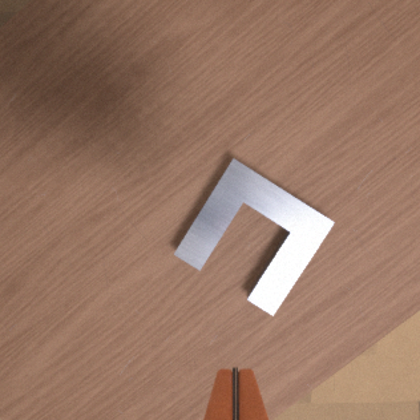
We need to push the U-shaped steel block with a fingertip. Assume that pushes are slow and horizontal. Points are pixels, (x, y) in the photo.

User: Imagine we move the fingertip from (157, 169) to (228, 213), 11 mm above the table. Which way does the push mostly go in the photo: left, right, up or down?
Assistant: right

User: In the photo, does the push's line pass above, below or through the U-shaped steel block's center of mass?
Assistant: Through it

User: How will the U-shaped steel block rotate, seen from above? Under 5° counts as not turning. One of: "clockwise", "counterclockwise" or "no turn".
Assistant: no turn
